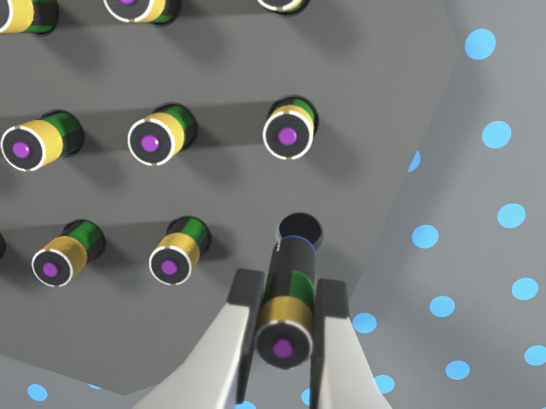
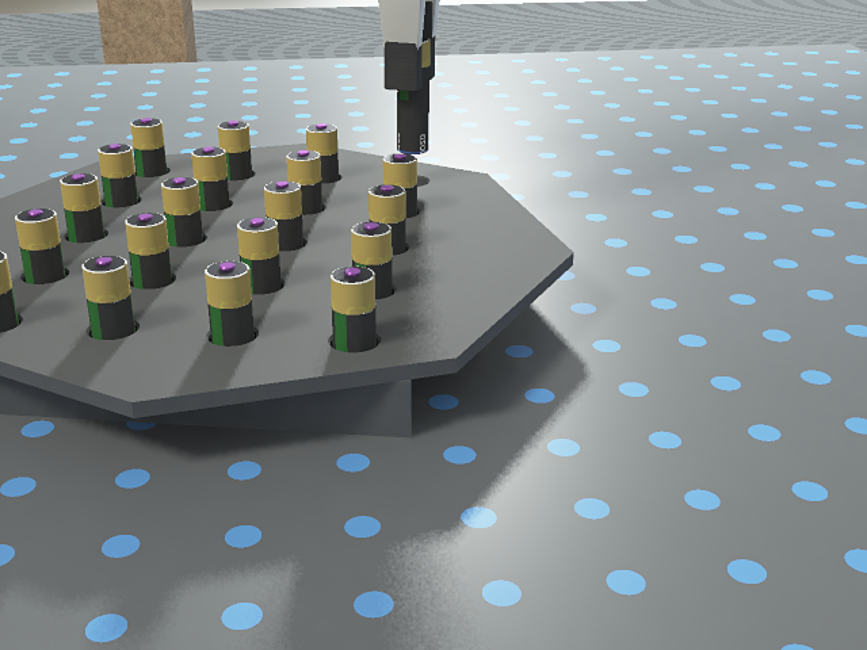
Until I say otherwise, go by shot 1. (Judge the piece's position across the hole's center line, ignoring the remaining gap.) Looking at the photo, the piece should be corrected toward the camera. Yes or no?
Yes
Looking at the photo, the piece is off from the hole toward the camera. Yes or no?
No
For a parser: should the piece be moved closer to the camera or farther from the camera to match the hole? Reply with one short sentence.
It should be moved closer to the camera.
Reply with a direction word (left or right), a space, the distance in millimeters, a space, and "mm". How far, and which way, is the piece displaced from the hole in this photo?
left 1 mm
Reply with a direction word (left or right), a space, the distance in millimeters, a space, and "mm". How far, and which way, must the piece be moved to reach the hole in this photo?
right 1 mm
